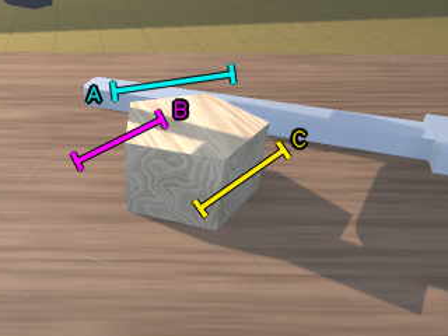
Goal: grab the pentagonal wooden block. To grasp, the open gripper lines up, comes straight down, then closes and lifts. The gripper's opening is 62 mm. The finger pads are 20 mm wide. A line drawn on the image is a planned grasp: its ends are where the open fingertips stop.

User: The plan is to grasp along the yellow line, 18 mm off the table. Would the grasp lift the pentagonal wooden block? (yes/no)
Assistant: yes
